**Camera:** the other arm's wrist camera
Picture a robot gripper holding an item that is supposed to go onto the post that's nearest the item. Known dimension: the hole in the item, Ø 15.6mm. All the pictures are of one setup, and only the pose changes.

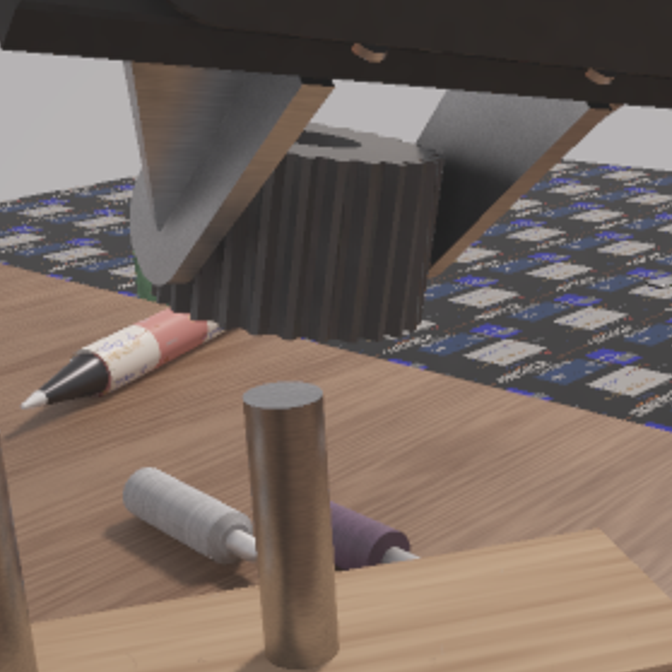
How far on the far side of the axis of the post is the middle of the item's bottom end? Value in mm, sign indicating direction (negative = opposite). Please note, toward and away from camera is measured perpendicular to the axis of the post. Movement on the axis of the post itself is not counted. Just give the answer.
-1.5

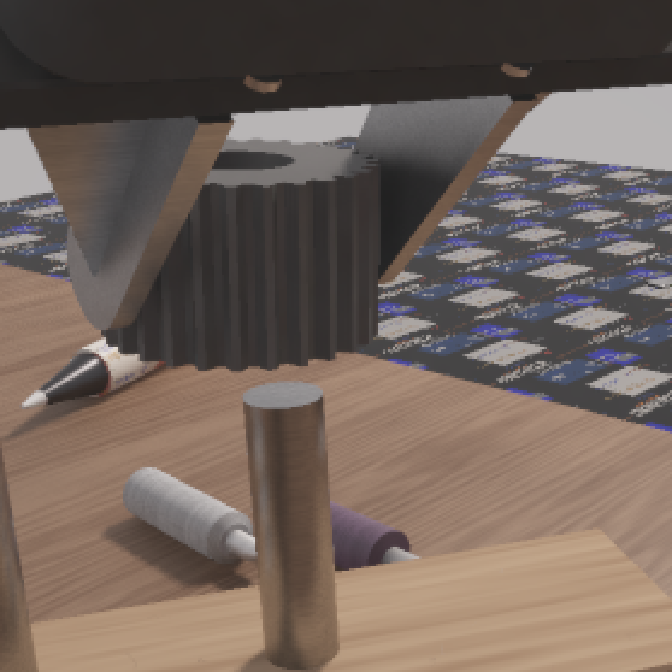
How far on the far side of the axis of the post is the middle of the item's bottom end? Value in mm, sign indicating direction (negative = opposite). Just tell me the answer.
-4.3

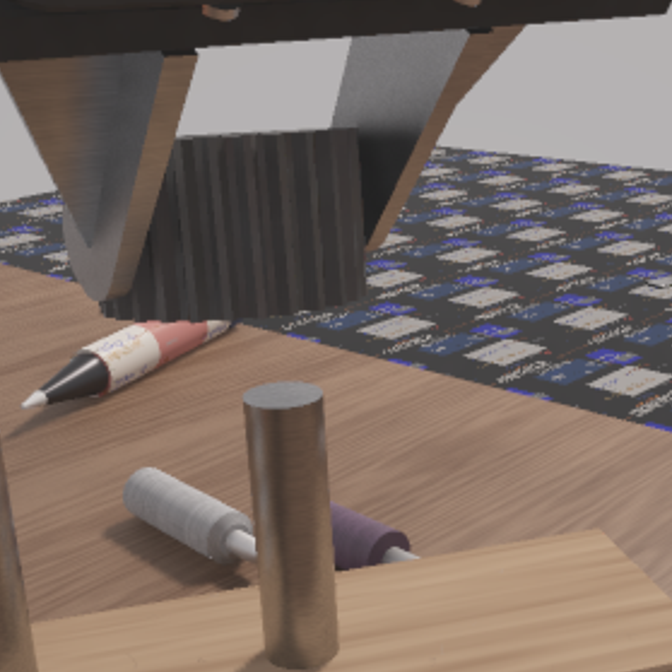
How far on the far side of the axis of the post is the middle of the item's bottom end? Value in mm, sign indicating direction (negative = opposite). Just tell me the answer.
2.4

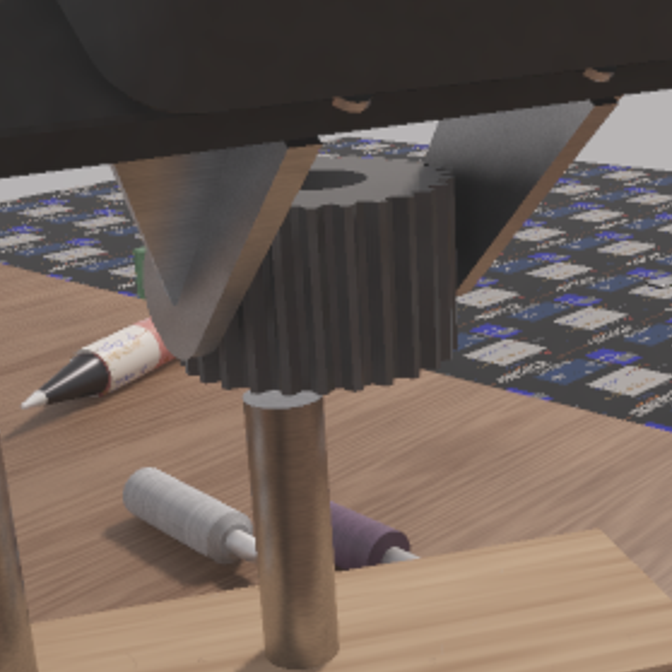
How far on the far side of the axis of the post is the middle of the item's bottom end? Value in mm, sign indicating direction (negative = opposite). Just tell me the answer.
-9.4

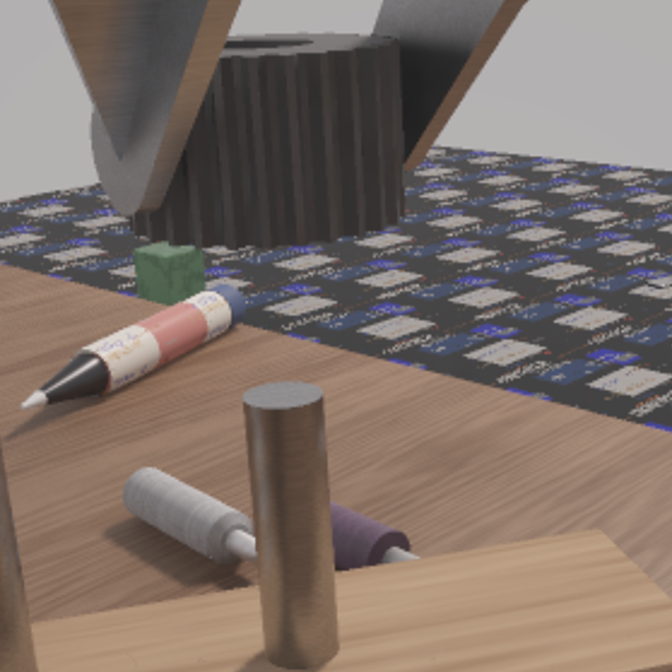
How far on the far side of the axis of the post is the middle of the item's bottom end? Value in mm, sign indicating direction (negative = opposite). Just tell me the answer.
0.0

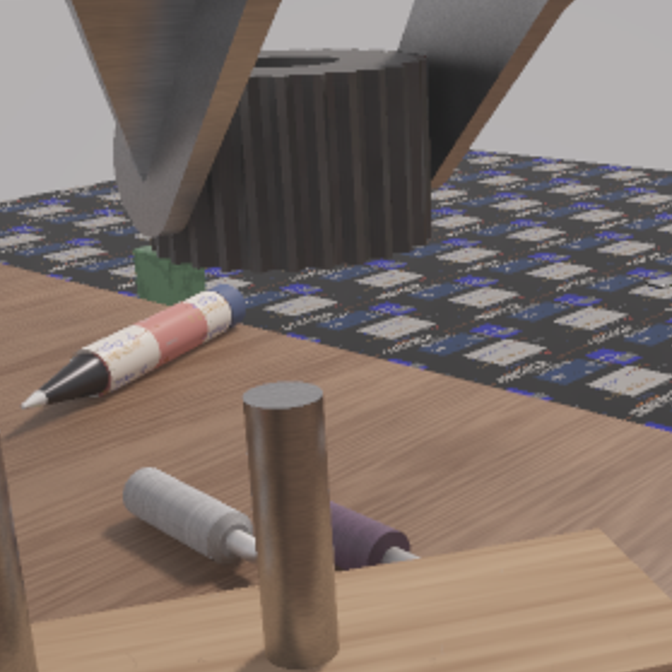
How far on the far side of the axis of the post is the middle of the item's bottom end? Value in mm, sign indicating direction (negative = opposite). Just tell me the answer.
-4.6
